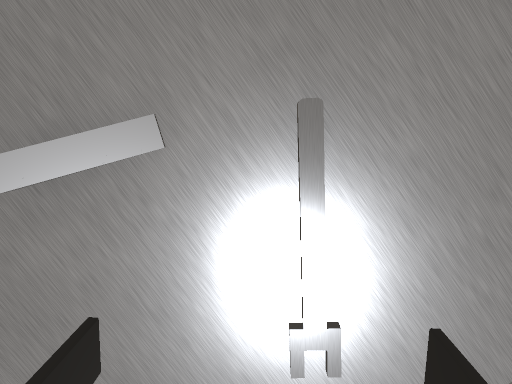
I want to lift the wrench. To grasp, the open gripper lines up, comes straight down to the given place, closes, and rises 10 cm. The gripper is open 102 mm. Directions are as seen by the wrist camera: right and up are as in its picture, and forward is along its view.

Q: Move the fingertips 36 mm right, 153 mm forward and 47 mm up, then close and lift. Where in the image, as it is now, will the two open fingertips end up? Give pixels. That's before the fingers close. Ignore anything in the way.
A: (237, 193) and (382, 197)

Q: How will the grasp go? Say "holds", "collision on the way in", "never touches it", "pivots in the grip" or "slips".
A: holds
